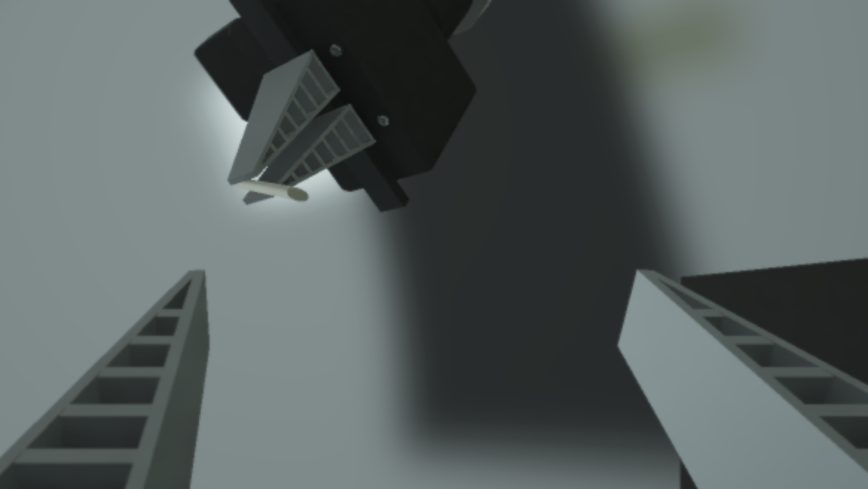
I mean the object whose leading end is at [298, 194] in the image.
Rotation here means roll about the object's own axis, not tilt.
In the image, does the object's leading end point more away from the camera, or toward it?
toward
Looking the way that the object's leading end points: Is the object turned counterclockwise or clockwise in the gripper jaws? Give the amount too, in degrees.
clockwise, 32 degrees
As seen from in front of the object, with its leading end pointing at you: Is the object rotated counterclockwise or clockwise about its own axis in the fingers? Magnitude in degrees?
counterclockwise, 32 degrees
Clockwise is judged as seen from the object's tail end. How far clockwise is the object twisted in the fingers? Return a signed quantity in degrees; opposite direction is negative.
32
